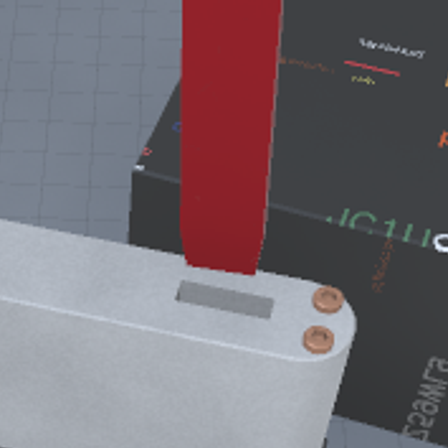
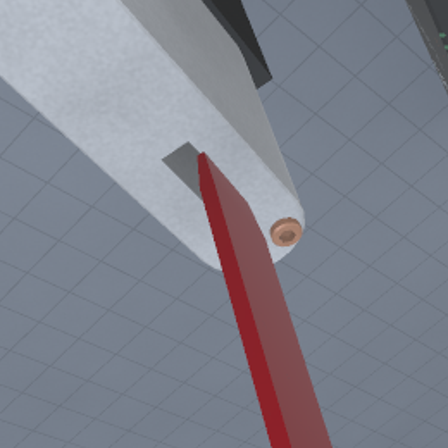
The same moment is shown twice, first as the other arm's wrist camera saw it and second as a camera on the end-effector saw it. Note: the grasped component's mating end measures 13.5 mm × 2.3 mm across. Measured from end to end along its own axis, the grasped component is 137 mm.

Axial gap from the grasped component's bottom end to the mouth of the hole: 3.5 mm
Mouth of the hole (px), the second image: (206,183)
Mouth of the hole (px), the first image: (225,299)
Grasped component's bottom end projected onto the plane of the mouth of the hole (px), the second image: (217,163)
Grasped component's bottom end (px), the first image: (221,268)
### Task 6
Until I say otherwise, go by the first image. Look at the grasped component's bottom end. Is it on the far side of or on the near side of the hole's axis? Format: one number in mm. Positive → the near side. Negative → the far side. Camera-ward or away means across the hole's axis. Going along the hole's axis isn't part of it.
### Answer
-3.4
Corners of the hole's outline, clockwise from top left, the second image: (160,159), (188,141), (249,204), (223,221)
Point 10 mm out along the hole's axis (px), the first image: (232,254)
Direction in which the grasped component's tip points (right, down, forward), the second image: [-0.25, -0.76, 0.60]
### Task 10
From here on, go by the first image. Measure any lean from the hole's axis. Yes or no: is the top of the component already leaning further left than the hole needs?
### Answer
yes
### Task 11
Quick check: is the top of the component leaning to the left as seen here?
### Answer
Yes.
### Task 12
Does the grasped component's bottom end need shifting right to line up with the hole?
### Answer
Yes
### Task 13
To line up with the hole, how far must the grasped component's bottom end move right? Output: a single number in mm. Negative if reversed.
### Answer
1.5
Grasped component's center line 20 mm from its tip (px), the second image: (250,272)
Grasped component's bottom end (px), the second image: (223,179)
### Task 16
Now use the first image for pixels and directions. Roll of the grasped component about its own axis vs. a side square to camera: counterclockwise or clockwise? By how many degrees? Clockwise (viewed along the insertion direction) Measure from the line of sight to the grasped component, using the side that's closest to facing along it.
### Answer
11 degrees clockwise
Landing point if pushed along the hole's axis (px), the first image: (218,283)
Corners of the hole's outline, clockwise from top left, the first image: (181,280), (275,299), (269,319), (174,300)
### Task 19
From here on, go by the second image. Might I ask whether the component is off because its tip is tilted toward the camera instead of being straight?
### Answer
No
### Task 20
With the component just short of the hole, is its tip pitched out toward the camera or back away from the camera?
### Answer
Back away from the camera
